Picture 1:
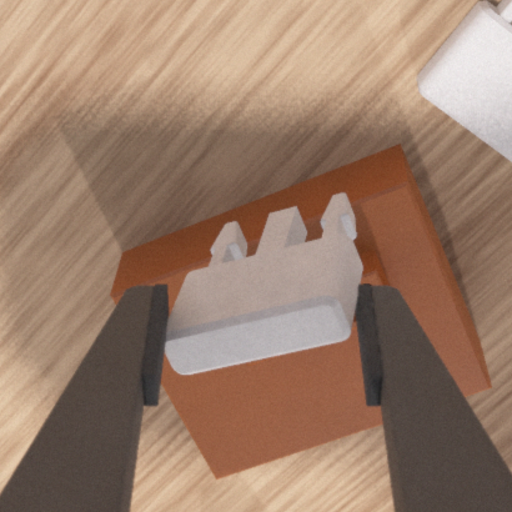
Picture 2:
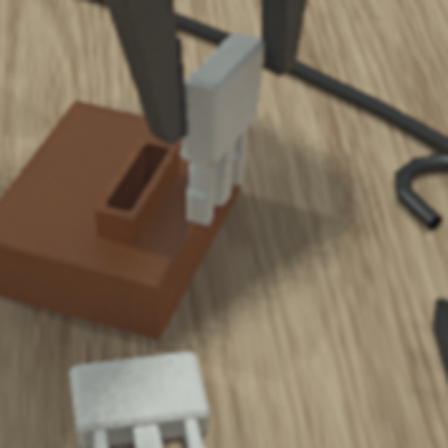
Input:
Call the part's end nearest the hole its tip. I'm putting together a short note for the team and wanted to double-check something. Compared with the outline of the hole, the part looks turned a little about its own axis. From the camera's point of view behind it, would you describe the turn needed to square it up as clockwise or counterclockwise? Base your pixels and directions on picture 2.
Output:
Counterclockwise
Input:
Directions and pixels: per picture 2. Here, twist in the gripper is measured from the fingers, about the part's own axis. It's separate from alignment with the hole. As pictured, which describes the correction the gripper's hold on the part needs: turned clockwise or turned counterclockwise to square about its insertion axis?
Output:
It needs to be turned clockwise.
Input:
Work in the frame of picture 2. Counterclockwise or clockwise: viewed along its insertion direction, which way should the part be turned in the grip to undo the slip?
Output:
It should be turned clockwise in the grip.
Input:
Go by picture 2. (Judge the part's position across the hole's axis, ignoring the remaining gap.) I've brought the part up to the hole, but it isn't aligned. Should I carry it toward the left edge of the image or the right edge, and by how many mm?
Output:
The left edge, 18 mm
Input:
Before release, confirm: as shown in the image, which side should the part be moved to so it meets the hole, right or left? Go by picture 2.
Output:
Left
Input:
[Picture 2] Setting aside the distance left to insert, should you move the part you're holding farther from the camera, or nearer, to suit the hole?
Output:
Farther
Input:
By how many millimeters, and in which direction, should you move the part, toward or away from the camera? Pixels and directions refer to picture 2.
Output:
12 mm away from the camera
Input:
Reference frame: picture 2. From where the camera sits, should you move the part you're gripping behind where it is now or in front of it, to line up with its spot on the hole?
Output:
Behind
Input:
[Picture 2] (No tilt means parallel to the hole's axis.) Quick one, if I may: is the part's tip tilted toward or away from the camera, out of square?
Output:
Toward
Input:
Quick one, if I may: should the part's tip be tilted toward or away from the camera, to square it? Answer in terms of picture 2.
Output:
Away
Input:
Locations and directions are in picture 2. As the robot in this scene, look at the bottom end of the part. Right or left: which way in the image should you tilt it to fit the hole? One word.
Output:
right
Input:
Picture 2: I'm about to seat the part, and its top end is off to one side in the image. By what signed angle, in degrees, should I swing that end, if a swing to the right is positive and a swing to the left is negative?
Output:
-3°
